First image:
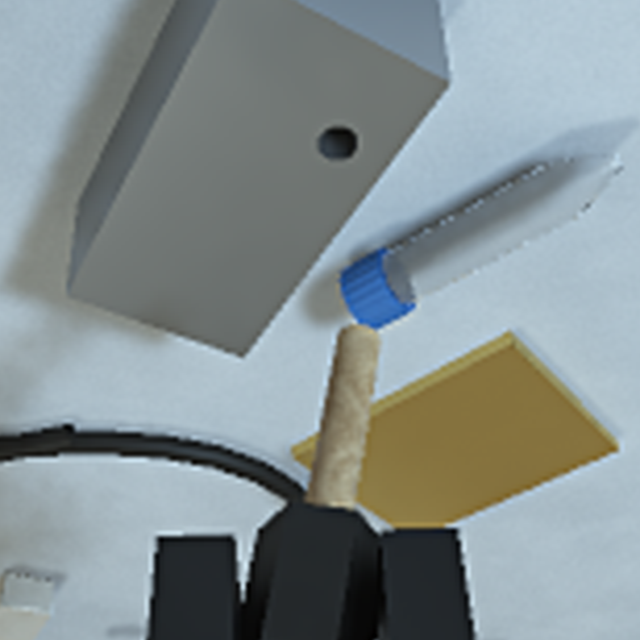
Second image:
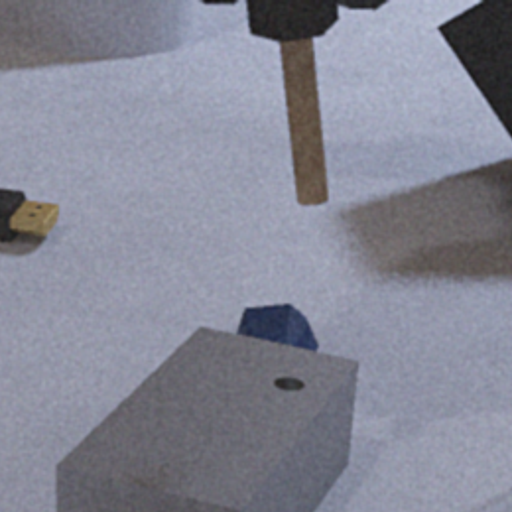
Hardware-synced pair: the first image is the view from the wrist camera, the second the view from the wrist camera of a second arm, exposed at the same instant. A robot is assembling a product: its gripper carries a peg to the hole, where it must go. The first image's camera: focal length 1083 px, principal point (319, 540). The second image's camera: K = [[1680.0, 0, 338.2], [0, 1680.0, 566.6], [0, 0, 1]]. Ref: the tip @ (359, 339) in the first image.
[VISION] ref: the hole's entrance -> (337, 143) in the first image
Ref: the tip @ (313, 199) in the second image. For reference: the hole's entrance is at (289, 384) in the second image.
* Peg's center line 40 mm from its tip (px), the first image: (312, 601)
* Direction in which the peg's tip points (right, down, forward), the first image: [0.15, -0.84, 0.52]
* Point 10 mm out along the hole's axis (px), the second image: (293, 337)
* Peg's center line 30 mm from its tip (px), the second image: (295, 35)
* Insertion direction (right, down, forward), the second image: [-0.09, 0.84, 0.53]
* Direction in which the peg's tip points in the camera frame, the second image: [0.09, 0.82, 0.56]
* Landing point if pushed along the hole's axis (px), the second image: (297, 387)
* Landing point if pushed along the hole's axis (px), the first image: (346, 152)
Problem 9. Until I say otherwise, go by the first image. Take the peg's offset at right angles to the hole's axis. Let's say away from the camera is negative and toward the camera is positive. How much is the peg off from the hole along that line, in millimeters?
-2 mm
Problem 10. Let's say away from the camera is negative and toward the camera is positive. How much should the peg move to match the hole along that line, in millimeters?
+2 mm
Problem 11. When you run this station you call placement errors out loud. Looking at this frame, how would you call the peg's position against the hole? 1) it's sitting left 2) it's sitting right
2
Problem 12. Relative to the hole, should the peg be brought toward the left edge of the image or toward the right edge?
It should be brought toward the left edge.
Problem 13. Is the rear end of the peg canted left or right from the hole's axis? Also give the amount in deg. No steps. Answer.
Left, 11 deg
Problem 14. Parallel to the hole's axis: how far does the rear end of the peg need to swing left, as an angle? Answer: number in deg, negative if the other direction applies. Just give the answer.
-11
